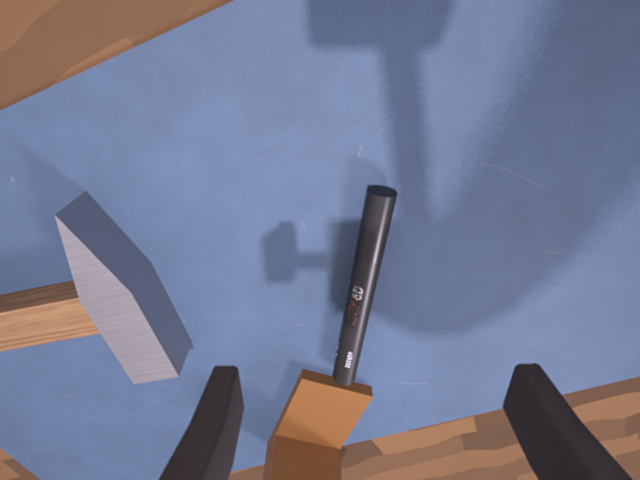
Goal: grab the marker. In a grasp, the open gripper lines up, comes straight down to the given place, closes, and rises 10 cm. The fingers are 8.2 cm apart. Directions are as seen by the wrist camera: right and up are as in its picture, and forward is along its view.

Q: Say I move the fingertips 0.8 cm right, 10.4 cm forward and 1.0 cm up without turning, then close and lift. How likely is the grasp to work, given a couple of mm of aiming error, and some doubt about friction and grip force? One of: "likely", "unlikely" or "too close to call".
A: unlikely

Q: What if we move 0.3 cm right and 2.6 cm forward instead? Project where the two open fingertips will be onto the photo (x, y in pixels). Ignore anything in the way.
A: [263, 363] and [483, 361]

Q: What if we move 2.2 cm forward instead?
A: [253, 366] and [479, 365]

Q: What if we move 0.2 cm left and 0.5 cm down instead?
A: [234, 404] and [501, 403]

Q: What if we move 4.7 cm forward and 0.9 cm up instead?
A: [263, 325] and [456, 324]

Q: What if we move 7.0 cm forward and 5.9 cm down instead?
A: [269, 458] and [440, 457]

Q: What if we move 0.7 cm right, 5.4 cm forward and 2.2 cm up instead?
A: [281, 294] and [467, 293]
